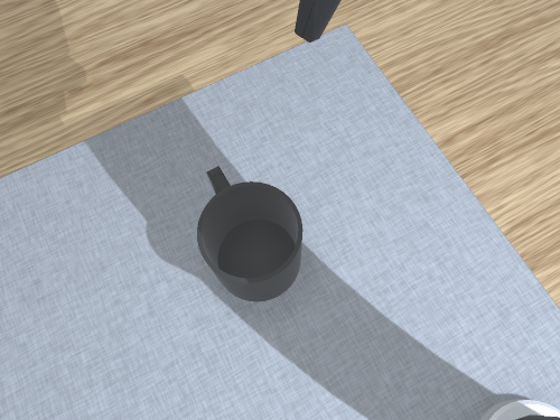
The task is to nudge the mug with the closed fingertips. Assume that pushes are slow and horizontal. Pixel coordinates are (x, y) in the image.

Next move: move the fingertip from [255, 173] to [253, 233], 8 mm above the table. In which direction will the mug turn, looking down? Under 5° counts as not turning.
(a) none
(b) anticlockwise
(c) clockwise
a
